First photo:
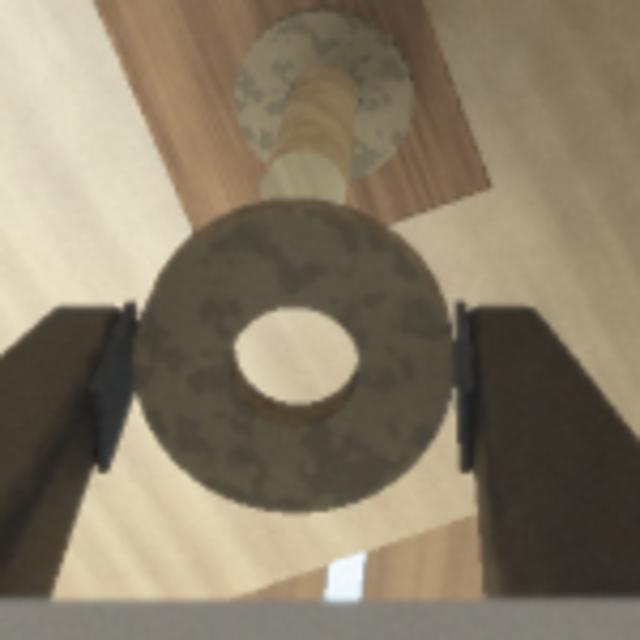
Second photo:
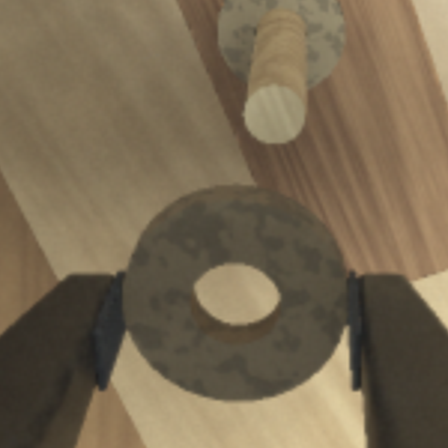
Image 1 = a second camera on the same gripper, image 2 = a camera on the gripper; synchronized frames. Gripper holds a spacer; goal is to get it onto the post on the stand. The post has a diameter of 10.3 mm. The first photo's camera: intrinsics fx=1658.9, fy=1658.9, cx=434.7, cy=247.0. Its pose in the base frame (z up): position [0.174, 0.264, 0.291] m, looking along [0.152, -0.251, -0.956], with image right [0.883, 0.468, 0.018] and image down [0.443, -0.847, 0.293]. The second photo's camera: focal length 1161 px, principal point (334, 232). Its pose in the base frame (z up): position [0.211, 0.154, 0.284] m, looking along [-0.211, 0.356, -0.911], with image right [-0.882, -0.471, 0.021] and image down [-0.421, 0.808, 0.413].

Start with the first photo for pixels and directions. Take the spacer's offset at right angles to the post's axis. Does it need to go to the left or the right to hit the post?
left
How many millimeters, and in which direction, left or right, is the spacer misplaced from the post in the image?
2 mm, right
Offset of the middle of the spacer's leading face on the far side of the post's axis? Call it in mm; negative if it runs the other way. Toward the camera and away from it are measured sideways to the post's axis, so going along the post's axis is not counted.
-3
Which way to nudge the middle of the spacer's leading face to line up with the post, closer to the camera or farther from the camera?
Farther
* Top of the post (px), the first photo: (303, 192)
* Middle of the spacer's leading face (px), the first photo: (297, 345)
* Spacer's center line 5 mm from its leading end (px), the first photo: (294, 367)
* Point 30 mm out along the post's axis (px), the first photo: (286, 268)
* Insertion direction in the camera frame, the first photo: [-0.02, -0.29, 0.96]
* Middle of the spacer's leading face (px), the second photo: (238, 285)
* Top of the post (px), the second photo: (274, 115)
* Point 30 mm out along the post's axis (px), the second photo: (269, 181)
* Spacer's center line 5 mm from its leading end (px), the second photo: (235, 303)
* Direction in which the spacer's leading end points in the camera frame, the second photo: [-0.01, -0.40, 0.92]
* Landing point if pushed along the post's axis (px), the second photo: (257, 127)
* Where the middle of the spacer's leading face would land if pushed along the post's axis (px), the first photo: (327, 175)
